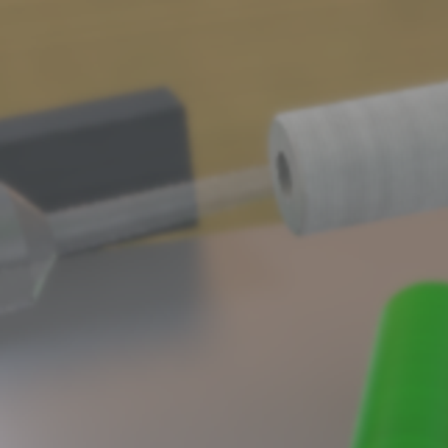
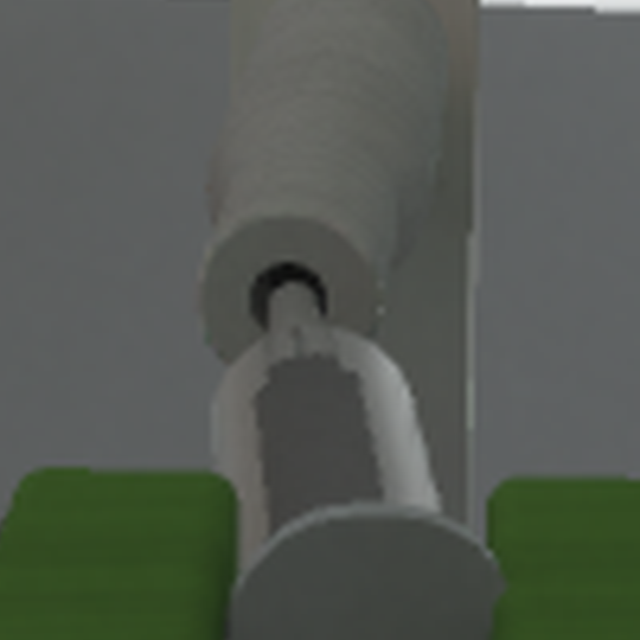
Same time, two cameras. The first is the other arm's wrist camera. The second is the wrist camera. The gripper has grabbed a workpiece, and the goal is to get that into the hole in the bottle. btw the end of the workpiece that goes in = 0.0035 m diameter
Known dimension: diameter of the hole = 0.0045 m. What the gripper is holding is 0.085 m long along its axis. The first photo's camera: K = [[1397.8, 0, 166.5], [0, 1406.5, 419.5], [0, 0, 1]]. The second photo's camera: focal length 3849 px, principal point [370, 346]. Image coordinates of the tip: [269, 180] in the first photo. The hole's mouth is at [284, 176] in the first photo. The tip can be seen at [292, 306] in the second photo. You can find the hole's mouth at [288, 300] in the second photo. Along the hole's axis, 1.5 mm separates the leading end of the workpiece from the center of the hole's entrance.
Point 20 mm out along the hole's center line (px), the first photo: [62, 220]
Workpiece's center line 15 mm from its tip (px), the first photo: [107, 221]
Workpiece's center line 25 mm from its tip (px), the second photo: [314, 435]
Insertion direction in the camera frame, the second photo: [0.05, -0.26, 0.96]
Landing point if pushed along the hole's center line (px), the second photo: [294, 300]
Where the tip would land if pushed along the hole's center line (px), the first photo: [285, 177]
